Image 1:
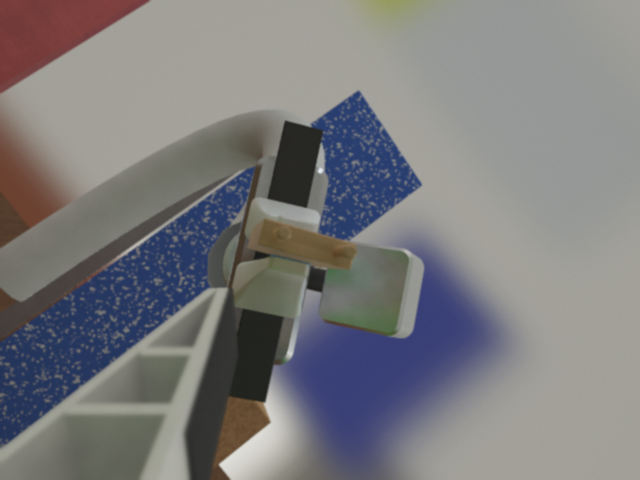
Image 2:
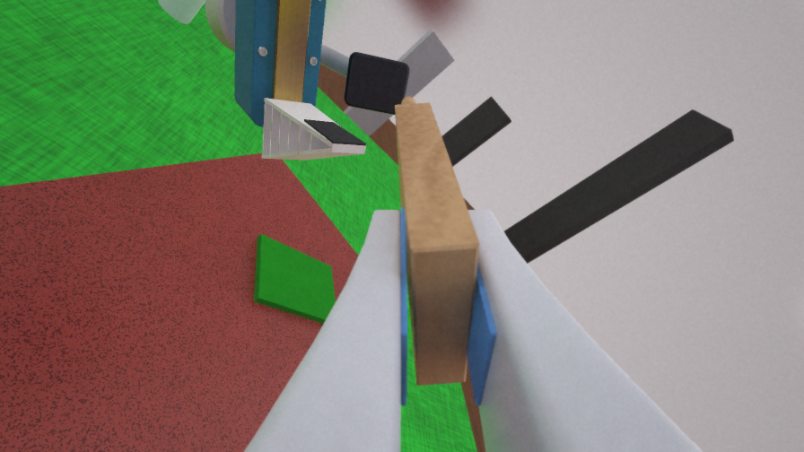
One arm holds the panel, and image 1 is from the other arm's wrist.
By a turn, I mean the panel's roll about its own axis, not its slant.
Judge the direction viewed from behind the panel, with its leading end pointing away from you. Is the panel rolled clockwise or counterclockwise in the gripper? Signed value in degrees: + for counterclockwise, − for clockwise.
3
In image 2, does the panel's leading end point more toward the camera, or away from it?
Away
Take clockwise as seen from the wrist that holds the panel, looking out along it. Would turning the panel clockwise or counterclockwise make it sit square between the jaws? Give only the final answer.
Clockwise
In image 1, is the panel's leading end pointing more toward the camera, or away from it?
Toward
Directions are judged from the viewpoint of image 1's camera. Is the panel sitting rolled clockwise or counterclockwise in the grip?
Clockwise
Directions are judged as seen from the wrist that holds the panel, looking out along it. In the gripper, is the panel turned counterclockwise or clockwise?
Counterclockwise
